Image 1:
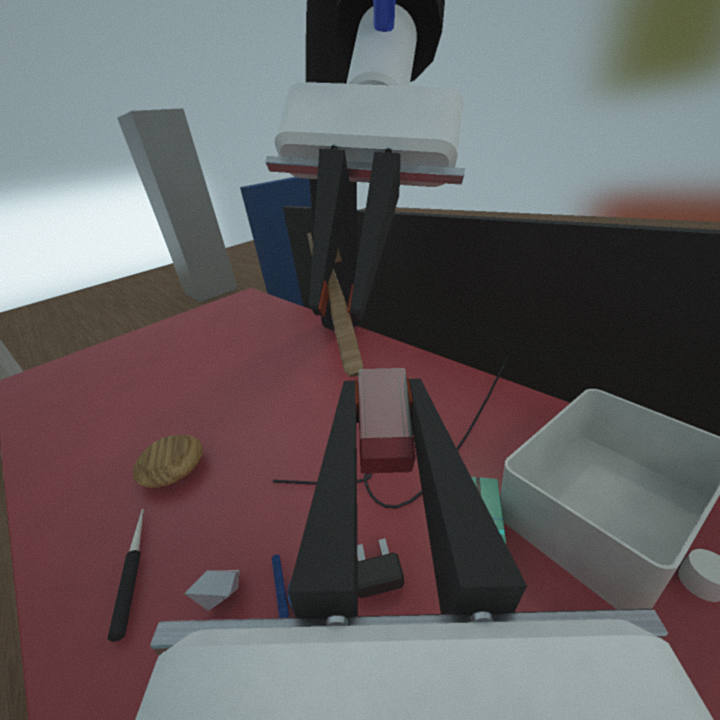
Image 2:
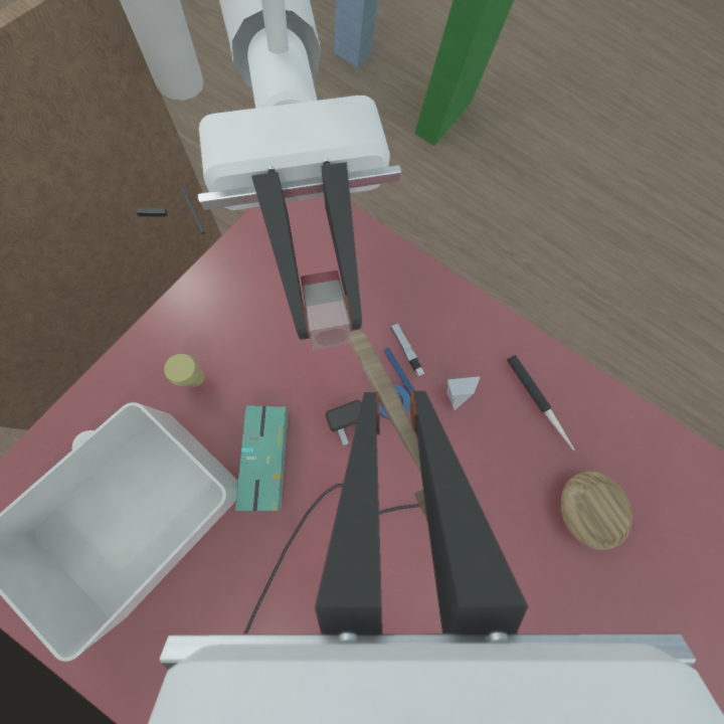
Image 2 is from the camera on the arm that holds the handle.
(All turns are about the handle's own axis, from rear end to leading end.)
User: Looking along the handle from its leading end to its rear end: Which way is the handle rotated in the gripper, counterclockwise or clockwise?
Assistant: counterclockwise

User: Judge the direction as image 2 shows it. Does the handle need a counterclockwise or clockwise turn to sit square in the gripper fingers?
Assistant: counterclockwise
